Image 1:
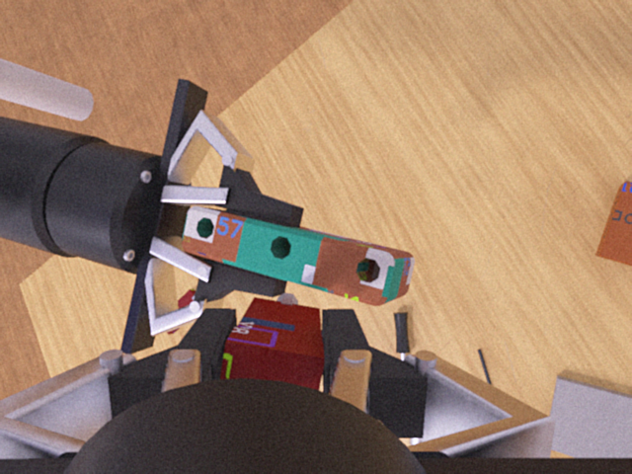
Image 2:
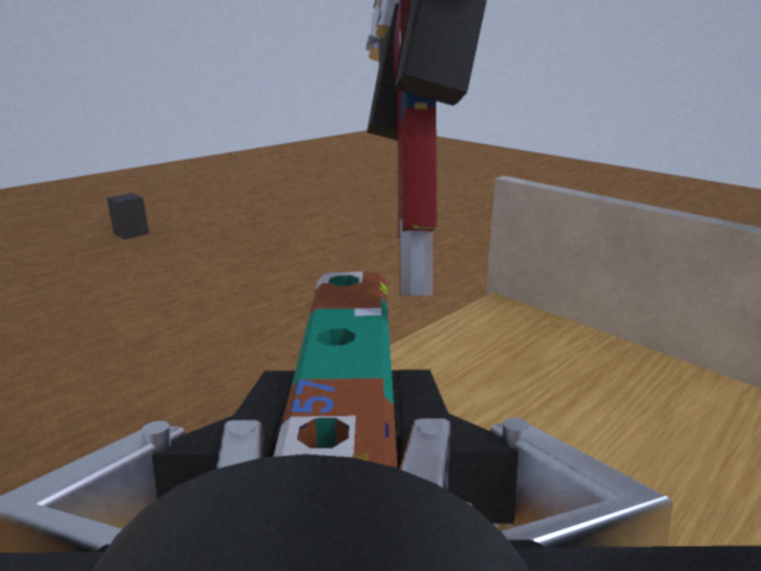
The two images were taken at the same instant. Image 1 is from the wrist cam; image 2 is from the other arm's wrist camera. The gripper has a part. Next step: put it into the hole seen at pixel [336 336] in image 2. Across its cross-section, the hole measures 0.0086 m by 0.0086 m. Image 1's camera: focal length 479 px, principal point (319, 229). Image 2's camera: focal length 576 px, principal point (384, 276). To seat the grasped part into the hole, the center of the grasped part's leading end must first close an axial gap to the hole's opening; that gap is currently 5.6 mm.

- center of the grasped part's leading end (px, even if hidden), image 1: (287, 303)
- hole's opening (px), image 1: (280, 247)
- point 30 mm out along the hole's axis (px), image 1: (240, 247)
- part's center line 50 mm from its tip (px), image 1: (278, 343)
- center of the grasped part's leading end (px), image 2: (415, 295)
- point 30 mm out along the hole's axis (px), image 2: (331, 208)
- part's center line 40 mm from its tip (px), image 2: (415, 132)
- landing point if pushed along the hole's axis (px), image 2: (415, 317)
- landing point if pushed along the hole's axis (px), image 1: (293, 301)

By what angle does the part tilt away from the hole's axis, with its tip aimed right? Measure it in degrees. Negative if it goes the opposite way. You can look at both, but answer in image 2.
-1

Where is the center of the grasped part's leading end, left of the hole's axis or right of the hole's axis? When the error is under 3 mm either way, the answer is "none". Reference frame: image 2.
right

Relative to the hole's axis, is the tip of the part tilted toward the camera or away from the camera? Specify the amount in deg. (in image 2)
toward, 24 degrees

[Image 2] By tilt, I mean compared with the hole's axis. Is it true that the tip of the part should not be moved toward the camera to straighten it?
Yes

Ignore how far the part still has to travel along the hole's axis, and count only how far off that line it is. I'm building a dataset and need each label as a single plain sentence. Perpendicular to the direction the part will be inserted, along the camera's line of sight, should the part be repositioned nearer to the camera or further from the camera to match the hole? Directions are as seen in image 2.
It should be repositioned nearer to the camera.

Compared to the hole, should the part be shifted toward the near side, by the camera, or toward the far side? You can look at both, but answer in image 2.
Toward the near side, 10.3 mm.

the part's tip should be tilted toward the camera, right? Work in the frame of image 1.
yes

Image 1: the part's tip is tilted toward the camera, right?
no

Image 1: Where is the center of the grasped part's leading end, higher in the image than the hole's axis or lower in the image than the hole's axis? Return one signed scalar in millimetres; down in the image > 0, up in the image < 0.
21.1

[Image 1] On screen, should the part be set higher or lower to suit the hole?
higher
